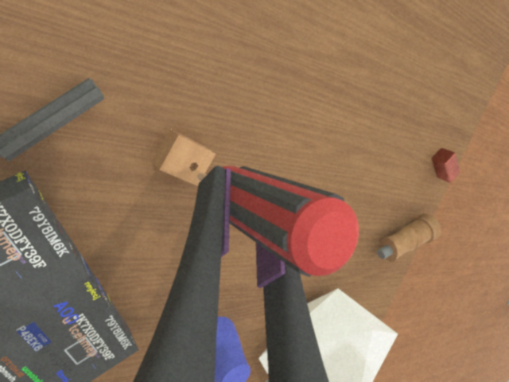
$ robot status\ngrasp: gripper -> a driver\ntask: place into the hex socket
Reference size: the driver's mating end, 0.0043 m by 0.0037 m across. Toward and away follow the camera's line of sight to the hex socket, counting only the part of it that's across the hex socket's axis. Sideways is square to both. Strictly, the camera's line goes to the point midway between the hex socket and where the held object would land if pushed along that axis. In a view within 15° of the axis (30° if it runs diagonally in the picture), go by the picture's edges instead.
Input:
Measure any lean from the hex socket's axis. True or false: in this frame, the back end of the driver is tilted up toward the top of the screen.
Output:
True

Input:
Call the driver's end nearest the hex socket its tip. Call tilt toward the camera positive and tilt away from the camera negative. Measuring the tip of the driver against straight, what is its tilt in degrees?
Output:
-17°

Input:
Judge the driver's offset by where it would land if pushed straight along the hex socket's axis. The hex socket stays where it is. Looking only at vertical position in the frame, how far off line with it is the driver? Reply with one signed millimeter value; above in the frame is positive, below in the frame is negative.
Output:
-1 mm

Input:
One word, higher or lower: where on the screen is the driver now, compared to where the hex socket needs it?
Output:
lower
